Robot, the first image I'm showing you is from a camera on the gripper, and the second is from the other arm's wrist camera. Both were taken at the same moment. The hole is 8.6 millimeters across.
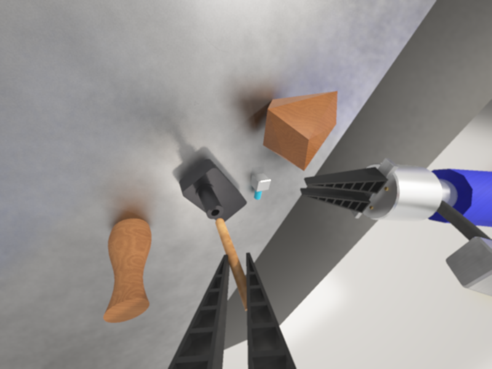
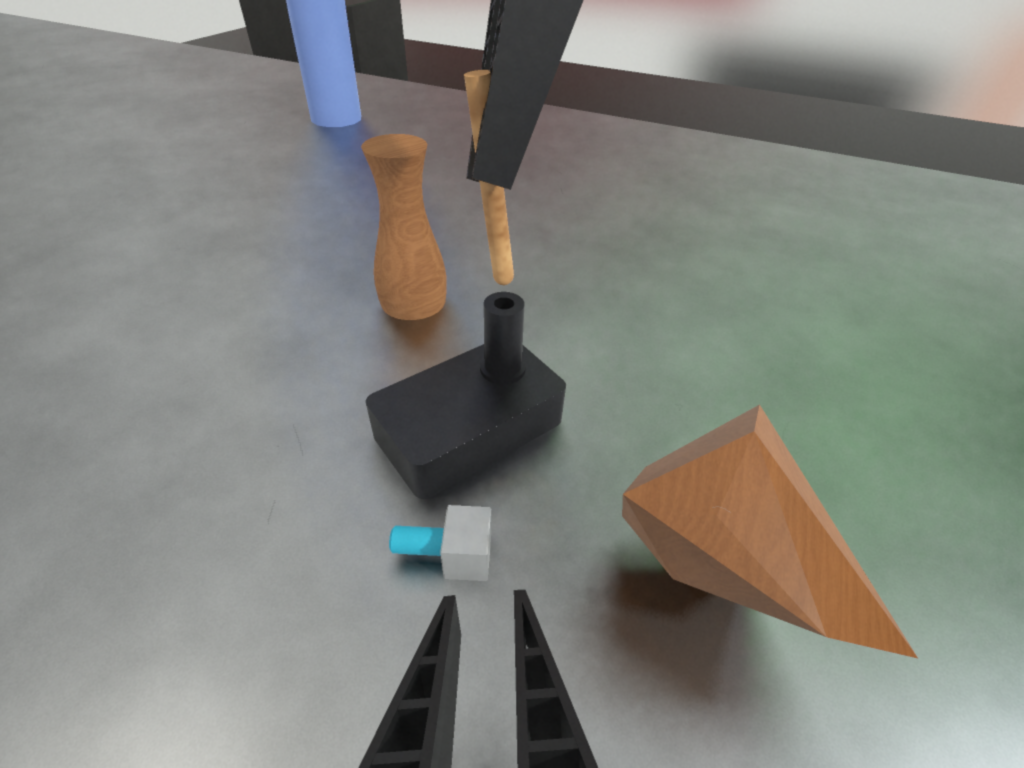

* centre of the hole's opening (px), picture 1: (215, 212)
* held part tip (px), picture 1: (218, 219)
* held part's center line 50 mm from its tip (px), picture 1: (237, 270)
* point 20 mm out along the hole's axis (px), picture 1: (222, 227)
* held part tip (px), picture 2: (504, 283)
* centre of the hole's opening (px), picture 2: (504, 303)
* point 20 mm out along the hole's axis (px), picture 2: (505, 260)
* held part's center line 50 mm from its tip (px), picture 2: (488, 155)
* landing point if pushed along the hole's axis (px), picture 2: (504, 303)
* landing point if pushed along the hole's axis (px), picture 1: (215, 212)
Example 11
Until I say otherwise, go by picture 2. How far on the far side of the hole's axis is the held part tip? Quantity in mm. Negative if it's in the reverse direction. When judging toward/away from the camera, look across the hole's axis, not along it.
0.0
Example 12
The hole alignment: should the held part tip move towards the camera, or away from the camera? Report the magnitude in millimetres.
0.0 mm
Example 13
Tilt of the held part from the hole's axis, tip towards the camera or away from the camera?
towards
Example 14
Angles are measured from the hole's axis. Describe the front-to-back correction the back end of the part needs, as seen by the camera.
Leaning toward the camera
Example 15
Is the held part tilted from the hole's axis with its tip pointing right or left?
right
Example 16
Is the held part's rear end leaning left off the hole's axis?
yes
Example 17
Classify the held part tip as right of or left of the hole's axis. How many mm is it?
0.0 mm
